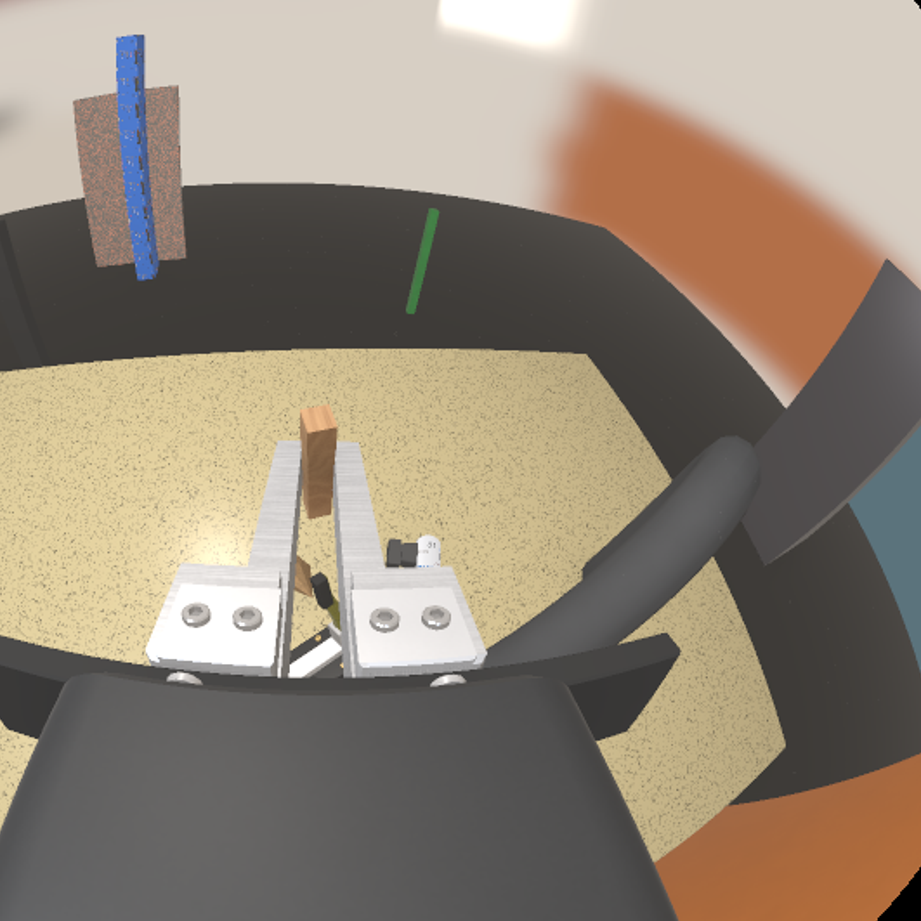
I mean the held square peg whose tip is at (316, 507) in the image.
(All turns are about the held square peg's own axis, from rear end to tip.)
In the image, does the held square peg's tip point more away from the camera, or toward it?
Away
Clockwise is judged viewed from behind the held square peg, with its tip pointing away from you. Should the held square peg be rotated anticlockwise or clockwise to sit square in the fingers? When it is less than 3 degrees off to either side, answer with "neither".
Clockwise
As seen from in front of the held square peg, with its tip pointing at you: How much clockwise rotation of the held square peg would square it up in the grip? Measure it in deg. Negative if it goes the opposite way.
-16
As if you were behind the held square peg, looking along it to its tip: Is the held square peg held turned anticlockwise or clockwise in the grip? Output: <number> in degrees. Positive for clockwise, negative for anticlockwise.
-16
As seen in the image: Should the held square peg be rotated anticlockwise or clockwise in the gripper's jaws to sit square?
Clockwise
